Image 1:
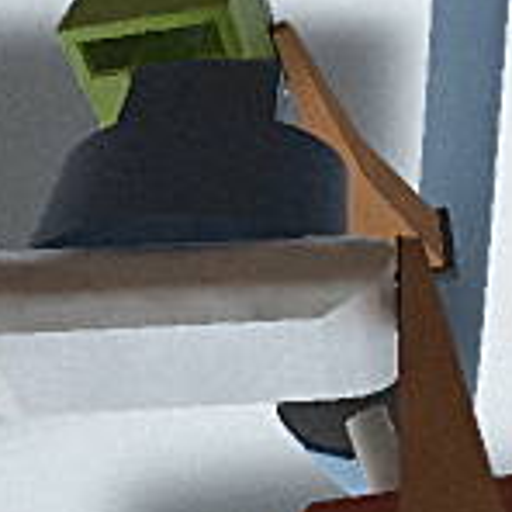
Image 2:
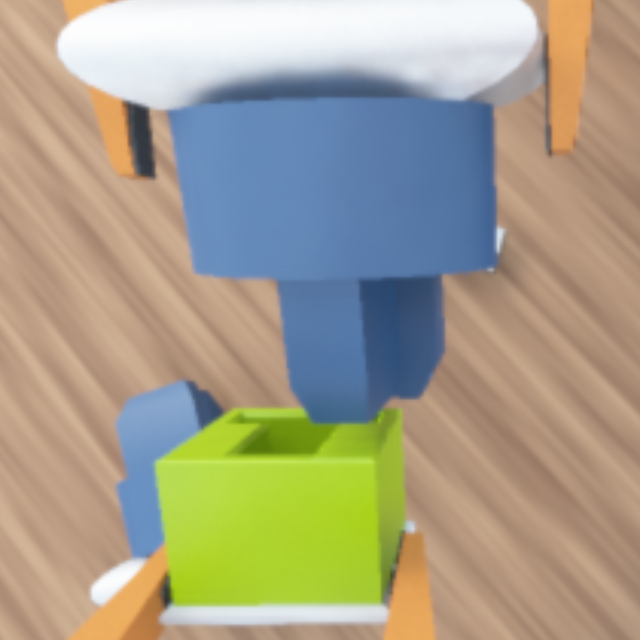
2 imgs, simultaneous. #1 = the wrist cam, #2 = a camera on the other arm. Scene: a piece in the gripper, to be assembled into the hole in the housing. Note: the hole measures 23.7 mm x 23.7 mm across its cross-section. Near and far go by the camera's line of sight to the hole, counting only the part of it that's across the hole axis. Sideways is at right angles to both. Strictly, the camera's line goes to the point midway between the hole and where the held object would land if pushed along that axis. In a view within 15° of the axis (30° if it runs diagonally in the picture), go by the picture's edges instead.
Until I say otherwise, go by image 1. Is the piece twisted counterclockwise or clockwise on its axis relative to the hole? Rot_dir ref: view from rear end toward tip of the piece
clockwise
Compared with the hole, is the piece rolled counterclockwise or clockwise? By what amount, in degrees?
clockwise, 7.9 degrees
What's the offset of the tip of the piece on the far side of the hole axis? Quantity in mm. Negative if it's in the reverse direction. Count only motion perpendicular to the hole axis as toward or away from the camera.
-4.5
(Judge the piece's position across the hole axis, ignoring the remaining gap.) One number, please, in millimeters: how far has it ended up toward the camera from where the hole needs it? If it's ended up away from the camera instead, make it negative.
+4.5 mm
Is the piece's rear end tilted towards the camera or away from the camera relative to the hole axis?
away
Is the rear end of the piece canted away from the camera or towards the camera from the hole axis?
away
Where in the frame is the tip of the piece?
(226, 98)
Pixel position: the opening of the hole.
(170, 89)
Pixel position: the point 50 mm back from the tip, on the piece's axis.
(173, 337)
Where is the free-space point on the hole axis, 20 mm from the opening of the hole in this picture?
(146, 158)
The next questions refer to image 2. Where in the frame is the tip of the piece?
(359, 405)
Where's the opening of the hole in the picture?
(294, 430)
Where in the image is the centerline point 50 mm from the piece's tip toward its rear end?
(326, 46)
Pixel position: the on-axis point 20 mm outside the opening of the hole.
(284, 303)
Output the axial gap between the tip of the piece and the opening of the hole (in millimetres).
4.3 mm
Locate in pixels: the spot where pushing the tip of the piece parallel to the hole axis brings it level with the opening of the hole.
(360, 432)
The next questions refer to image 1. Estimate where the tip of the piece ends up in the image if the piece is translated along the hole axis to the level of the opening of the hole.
(229, 85)
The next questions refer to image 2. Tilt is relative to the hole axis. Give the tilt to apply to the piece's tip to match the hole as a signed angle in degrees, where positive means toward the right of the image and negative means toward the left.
-2.1°
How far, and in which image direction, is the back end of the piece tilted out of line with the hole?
2.1° to the left
